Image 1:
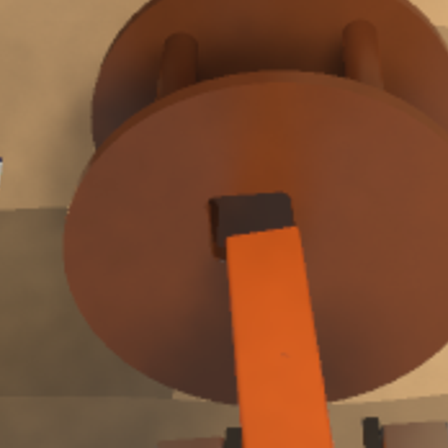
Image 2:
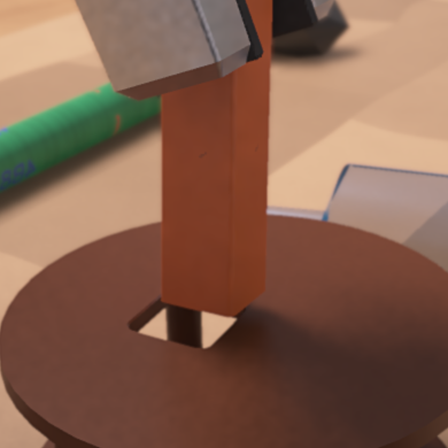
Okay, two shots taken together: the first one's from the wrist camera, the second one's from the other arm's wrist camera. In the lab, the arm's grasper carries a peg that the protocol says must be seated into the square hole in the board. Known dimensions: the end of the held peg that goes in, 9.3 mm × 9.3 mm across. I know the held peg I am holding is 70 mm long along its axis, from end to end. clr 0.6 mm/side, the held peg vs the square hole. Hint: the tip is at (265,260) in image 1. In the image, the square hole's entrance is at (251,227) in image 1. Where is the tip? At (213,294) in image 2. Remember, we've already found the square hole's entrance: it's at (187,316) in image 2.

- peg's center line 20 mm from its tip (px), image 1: (282,402)
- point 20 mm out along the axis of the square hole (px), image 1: (247,368)
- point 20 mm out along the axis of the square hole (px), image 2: (180,155)
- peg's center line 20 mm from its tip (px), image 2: (216,126)
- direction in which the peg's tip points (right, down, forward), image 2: [-0.01, 0.98, 0.22]
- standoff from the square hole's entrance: 2.7 mm
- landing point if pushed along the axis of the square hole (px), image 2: (214,315)
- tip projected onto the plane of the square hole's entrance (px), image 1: (265,243)

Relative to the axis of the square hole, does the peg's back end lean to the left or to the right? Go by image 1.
right

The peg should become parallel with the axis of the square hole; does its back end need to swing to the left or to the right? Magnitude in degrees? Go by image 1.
left, 6°

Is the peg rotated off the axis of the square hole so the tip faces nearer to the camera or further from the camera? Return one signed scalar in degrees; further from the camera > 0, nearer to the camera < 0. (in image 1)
1

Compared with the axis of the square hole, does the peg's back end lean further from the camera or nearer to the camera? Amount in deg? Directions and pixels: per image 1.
nearer, 1°

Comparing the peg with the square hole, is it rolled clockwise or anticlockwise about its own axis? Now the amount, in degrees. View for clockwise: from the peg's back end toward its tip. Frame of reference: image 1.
0°

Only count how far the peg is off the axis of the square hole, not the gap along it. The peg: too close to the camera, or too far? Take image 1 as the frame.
Too far

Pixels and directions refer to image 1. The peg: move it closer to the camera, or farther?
Closer

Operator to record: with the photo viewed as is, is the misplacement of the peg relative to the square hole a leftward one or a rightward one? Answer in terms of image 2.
Rightward

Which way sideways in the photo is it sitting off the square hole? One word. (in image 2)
right
